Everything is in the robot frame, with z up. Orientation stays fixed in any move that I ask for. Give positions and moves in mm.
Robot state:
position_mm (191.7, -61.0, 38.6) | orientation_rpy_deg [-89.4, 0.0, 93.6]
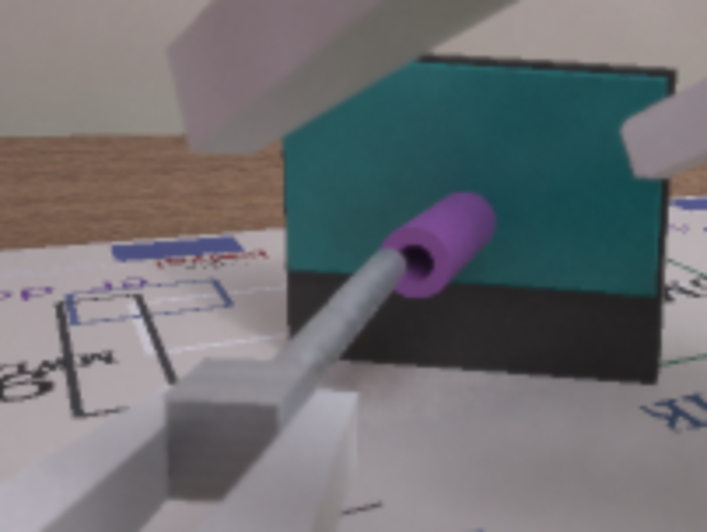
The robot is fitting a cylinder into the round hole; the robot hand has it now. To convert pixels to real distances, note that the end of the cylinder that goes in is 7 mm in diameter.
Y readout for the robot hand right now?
-61.0 mm
